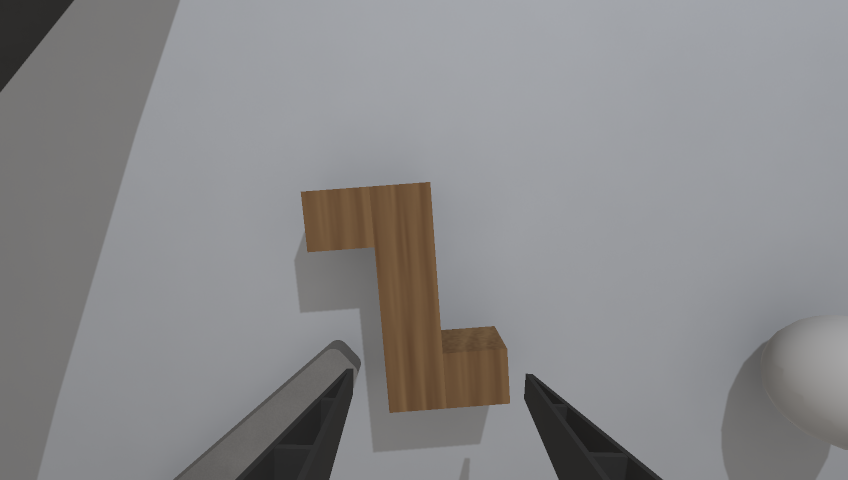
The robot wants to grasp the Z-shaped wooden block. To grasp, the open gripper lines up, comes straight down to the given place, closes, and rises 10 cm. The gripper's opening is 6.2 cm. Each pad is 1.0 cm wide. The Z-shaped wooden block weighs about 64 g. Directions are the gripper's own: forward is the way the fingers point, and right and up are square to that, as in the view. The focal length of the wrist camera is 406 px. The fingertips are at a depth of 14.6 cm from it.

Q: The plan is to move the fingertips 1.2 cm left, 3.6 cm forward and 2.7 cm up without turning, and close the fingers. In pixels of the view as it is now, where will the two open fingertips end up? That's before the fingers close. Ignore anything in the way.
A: (338, 285) and (479, 289)

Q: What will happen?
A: It's held firmly, and lifts cleanly.
